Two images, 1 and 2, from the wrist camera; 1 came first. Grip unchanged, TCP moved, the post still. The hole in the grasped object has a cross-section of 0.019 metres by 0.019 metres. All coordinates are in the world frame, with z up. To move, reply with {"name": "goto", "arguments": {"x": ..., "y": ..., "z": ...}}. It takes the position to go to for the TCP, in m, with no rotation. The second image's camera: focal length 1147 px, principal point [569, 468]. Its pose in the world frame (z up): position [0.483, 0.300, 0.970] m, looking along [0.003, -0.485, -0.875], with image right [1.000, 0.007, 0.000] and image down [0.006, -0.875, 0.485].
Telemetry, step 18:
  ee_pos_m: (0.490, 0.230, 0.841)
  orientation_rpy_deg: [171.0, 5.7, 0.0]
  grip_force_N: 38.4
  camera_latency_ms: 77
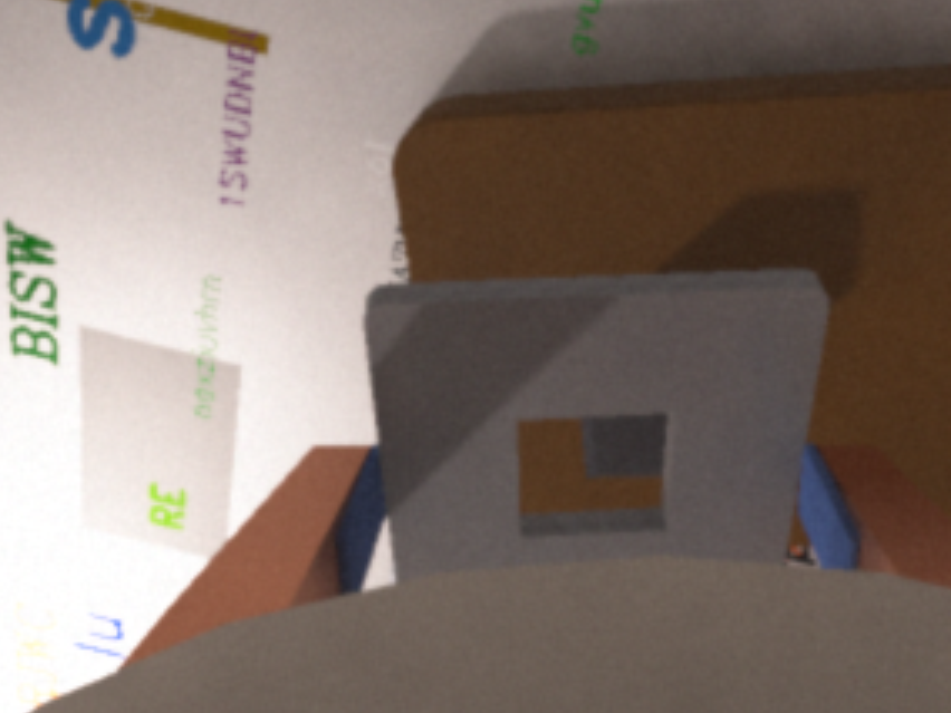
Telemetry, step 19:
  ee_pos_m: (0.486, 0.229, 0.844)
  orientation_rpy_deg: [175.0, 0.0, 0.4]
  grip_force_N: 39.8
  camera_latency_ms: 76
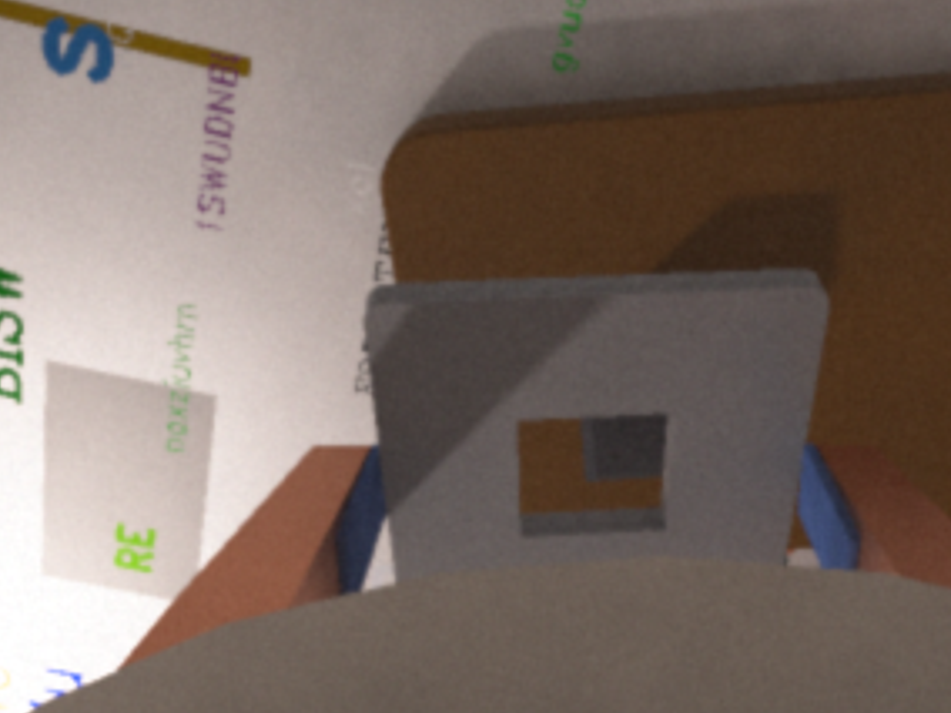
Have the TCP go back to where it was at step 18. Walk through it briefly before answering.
Now at (0.486, 0.229, 0.844)
Move by (0.004, 0.001, -0.003)
x: 0.486 + 0.004 = 0.490
y: 0.229 + 0.001 = 0.230
z: 0.844 - 0.003 = 0.841
Answer: {"name": "goto", "arguments": {"x": 0.490, "y": 0.230, "z": 0.841}}
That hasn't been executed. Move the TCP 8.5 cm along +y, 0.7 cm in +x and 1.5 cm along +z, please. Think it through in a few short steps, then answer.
Now at (0.486, 0.229, 0.844)
Move by (0.007, 0.085, 0.015)
x: 0.486 + 0.007 = 0.493
y: 0.229 + 0.085 = 0.314
z: 0.844 + 0.015 = 0.859
Answer: {"name": "goto", "arguments": {"x": 0.493, "y": 0.314, "z": 0.859}}
